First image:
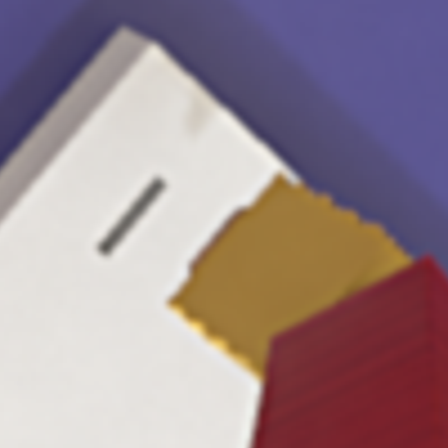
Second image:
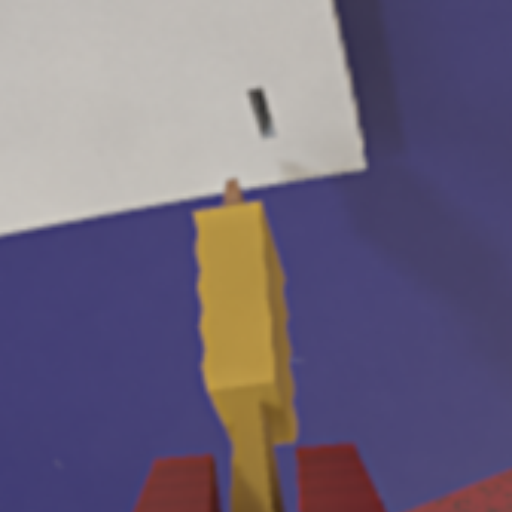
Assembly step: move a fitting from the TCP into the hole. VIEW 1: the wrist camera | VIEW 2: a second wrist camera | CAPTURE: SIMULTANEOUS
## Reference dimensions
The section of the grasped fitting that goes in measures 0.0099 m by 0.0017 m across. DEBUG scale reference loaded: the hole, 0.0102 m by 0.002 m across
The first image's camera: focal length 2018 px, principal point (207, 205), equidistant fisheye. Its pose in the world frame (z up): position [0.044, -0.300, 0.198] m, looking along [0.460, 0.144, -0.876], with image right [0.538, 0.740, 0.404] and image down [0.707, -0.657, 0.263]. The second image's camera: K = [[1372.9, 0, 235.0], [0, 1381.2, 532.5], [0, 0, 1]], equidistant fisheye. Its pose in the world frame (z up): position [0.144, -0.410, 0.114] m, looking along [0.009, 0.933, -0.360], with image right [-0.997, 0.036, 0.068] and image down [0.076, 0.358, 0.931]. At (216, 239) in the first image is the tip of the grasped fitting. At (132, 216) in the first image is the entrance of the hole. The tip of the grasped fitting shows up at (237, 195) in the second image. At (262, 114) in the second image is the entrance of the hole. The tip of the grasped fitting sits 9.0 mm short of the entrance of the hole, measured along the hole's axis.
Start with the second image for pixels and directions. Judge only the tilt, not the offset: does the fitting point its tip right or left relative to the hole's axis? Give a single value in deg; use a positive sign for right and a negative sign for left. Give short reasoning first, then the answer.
Tip at (237, 195)
30 mm back along its center line: (253, 419)
If it were straight, that would be at (255, 418)
The difference has a component of 2.1 px left
At about 8.99 px/mm, that's 2.1 / 8.99 = 0.2 mm
Its back end leans asin(0.2 / 30) = 0° that way
Answer: 0
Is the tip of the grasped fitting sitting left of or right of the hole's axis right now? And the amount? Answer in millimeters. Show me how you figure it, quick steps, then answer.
Tip at (237, 195), hole at (262, 114)
Gap along the axis ≈ 9.0 mm
Pushed straight in, it lands at (232, 137)
Its miss has a component of 31.8 px left
Scale that way ≈ 8.11 px/mm
Offset = 31.8 / 8.11 = 3.9 mm
Answer: Left, 3.9 mm
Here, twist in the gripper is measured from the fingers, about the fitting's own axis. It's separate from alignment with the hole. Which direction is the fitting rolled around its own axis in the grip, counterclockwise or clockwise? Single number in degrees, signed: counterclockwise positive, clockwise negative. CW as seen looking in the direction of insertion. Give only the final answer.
6
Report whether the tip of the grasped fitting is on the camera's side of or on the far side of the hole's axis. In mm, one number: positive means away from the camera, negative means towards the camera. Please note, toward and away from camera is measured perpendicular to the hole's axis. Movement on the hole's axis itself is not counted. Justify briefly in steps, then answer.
The second image: tip at (237, 195), hole at (262, 114)
The first image: tip at (216, 239), hole at (132, 216)
Let g be the gap along the axis, d the offset away from the second image's camera, and s the offset to the right in the second image
s ≈ -3.9 mm
In the second image it looks 9.6 mm out along the axis: 0.78 g + 0.62 d + 0.01 s = 9.6
In the first image it looks -3.2 mm across the axis (down is positive): -0.98 d - 0.22 s = -3.2
Solving: g = 9.1 mm, d = 4.1 mm
Answer: 4.1
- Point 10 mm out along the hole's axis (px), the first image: (168, 243)
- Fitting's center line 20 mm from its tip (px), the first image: (305, 298)
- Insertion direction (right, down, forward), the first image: [-0.40, -0.26, 0.88]
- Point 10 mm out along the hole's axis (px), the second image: (268, 179)
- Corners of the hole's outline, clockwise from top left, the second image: (246, 90), (262, 87), (277, 136), (262, 139)
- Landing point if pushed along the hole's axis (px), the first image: (181, 215)
